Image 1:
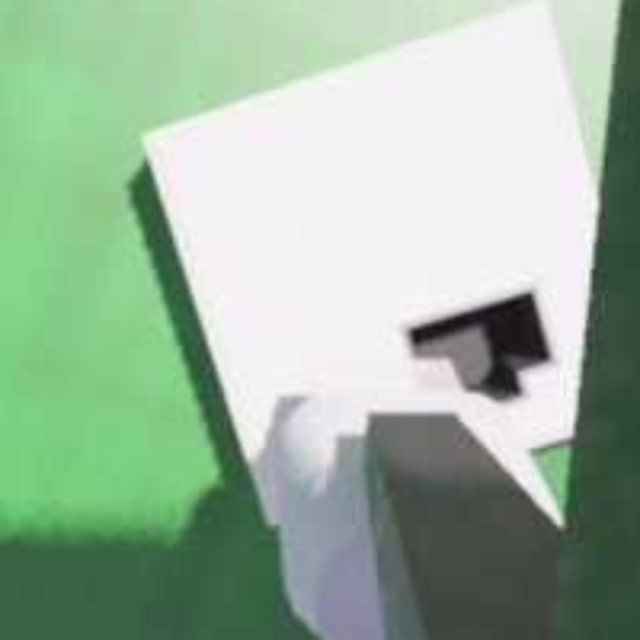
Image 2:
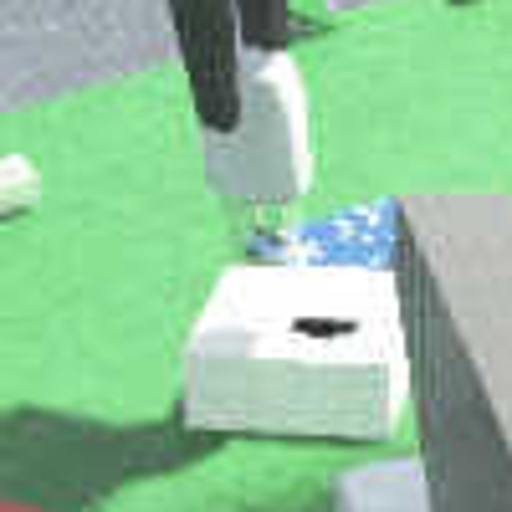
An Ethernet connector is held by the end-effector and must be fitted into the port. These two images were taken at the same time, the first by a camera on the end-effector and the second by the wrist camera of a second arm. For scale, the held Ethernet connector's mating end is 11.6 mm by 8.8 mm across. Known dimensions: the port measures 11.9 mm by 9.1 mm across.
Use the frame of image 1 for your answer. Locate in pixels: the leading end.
(377, 397)

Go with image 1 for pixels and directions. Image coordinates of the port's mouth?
(479, 345)

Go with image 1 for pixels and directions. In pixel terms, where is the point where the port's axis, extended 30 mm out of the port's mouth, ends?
(523, 391)

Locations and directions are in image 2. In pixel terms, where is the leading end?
(265, 258)

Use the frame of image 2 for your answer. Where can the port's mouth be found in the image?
(324, 326)

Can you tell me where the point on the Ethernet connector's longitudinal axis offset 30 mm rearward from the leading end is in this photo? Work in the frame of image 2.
(250, 106)

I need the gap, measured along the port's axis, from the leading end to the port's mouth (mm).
12.7 mm

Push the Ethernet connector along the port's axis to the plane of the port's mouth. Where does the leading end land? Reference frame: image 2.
(268, 323)

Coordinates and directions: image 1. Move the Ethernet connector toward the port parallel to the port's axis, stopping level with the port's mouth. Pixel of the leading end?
(372, 377)

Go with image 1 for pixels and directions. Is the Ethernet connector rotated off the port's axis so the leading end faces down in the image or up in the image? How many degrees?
up, 11°

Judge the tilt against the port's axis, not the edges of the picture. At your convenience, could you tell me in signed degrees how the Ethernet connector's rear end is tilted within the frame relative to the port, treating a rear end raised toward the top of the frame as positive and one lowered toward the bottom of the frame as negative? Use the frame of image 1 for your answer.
-11°

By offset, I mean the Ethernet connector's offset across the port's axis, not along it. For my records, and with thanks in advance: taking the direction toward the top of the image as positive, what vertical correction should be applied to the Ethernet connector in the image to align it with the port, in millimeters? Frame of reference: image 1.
+3.0 mm

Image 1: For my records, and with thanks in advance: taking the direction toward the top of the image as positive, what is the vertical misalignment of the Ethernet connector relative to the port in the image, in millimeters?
-3.0 mm

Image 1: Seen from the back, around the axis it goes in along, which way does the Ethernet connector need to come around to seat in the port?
Counterclockwise

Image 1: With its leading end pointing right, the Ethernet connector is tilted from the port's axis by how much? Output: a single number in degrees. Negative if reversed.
-3

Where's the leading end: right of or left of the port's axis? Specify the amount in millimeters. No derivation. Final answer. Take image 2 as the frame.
left, 9.9 mm

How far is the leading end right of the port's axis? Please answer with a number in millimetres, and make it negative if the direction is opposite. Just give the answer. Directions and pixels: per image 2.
-9.9
